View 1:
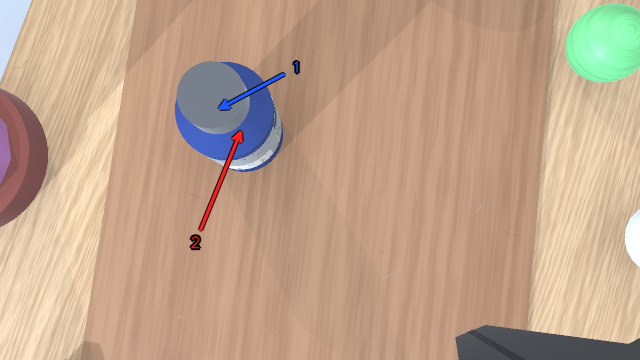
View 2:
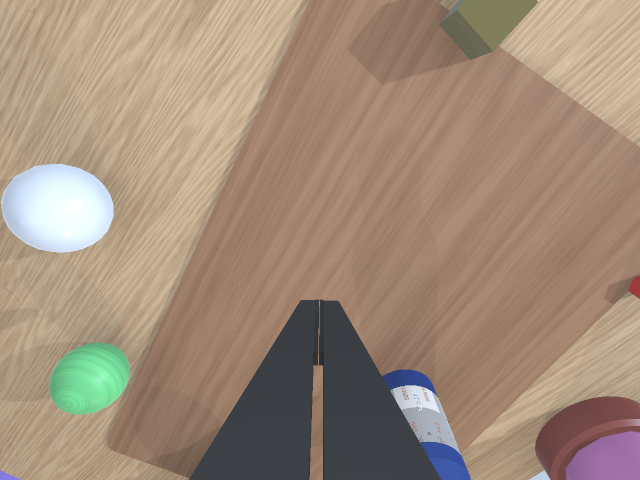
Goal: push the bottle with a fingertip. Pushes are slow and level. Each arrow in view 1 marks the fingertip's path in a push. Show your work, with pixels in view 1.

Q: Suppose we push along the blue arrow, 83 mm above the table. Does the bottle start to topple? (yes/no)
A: Center of mass: [233, 120]
Path: [283, 74] to [220, 108]
The push is 83 mm up, and the edge of the base is 23 mm past the center of mass.
Tipping takes table friction over about 0.3, and most tables have more.
Answer: yes
